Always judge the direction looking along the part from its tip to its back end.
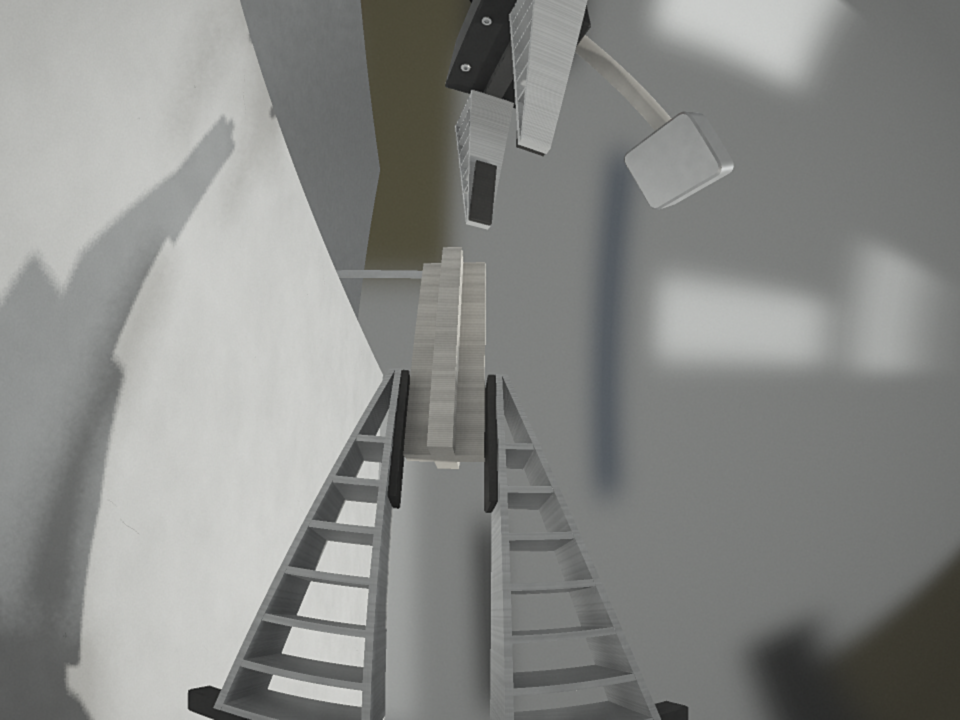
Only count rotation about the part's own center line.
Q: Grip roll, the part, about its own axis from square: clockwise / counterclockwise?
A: Clockwise
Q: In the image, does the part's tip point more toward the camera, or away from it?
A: Away
